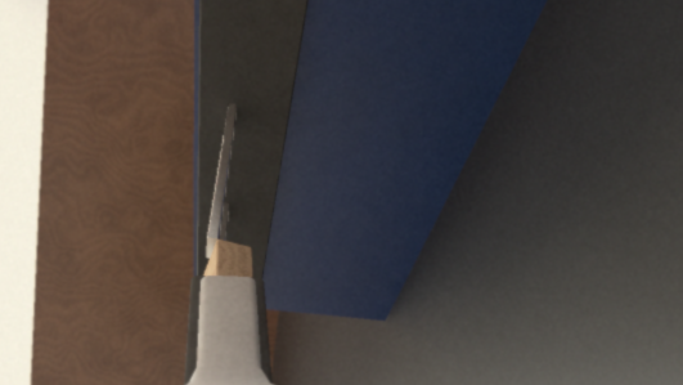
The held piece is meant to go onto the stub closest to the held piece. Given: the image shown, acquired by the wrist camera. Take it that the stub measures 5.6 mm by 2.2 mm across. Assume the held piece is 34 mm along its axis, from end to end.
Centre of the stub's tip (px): (212, 248)
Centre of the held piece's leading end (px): (226, 262)
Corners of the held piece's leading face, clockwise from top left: (217, 237), (252, 246), (235, 284), (202, 277)
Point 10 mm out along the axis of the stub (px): (206, 284)
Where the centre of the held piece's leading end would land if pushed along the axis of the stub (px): (228, 248)

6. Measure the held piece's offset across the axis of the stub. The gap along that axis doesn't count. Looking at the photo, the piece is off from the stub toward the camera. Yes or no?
Yes

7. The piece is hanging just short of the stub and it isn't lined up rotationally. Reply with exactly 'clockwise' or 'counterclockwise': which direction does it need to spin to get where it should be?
counterclockwise

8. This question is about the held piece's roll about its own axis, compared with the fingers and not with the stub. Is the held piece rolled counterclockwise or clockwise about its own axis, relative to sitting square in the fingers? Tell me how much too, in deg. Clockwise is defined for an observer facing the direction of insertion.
Clockwise, 14°

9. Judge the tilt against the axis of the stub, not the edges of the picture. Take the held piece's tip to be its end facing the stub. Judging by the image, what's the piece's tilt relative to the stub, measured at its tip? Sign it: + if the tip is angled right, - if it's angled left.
-5°

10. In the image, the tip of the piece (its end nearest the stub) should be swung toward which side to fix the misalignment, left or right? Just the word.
right

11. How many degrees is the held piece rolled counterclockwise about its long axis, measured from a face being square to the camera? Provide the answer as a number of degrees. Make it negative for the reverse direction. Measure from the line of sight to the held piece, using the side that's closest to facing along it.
-18

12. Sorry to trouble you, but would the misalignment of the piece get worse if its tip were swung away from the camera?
Yes

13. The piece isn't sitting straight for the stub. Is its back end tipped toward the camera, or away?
Toward
